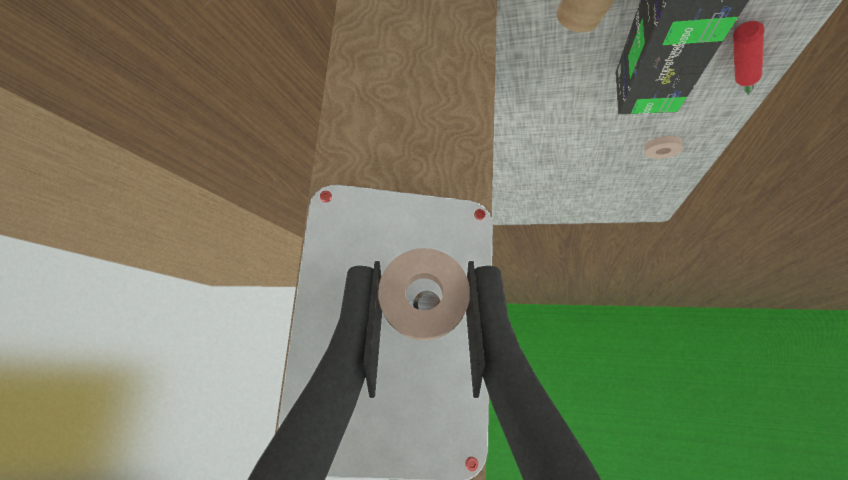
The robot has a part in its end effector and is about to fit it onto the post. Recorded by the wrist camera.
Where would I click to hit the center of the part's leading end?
(424, 296)
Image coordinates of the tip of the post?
(427, 304)
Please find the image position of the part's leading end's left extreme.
(380, 296)
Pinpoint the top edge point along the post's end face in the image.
(427, 294)
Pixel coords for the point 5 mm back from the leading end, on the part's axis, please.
(424, 292)
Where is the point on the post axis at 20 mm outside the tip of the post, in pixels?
(441, 294)
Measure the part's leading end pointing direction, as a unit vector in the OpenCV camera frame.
[0.00, 0.34, 0.94]
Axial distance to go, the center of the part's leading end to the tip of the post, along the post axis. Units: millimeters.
Can't tell exactly from nearly end-on: about 0 to 7 mm. A side view would help.
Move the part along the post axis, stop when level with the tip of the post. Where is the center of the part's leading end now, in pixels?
(421, 298)
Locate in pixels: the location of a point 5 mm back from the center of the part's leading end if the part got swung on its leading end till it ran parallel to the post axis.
(427, 293)
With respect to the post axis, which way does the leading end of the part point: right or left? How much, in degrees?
right, 9 degrees
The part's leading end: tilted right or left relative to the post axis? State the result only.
right
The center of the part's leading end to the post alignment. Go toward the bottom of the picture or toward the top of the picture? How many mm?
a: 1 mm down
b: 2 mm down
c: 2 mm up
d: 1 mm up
b
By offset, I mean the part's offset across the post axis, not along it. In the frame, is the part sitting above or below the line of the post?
Above
